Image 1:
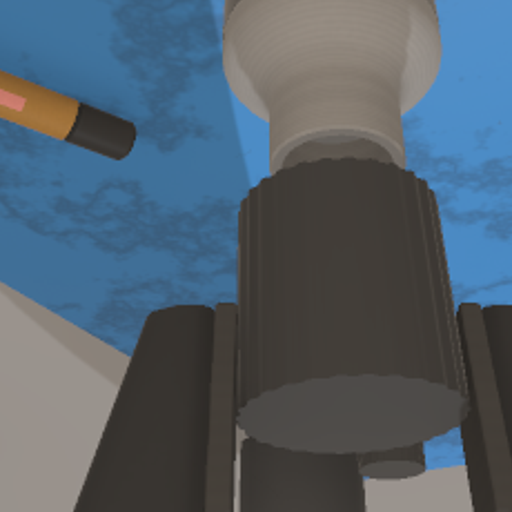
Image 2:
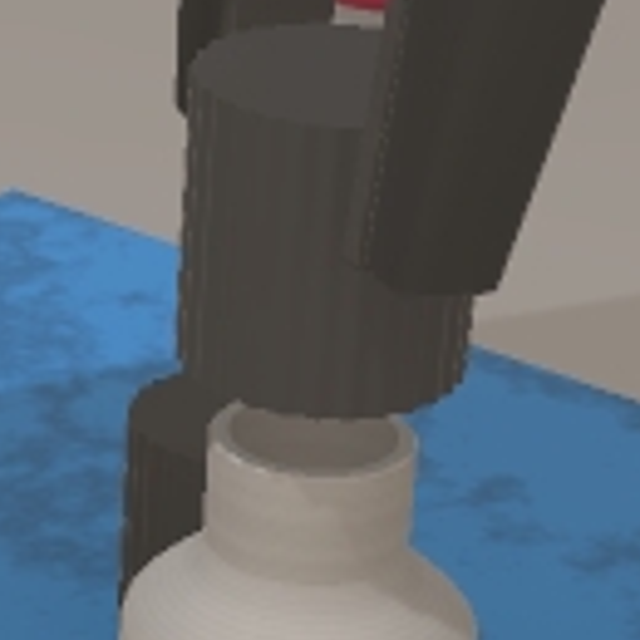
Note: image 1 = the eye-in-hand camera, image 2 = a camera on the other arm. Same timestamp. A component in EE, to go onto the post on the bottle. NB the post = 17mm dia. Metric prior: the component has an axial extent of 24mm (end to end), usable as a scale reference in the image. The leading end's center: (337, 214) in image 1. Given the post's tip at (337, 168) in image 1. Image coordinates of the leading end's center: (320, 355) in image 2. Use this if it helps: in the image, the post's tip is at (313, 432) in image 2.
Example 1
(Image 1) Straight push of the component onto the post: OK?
Yes. It's lined up and straight, so slide it straight on.
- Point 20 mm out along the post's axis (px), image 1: (345, 319)
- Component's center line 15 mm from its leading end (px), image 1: (346, 334)
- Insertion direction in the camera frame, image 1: [-0.01, -0.78, 0.62]
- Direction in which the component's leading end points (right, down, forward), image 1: [-0.02, -0.78, 0.62]
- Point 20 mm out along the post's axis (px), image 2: (331, 203)
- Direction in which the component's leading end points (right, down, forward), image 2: [-0.05, 0.89, 0.45]
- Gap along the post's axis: 7 mm
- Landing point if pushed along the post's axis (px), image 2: (314, 430)
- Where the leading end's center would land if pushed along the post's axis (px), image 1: (335, 167)
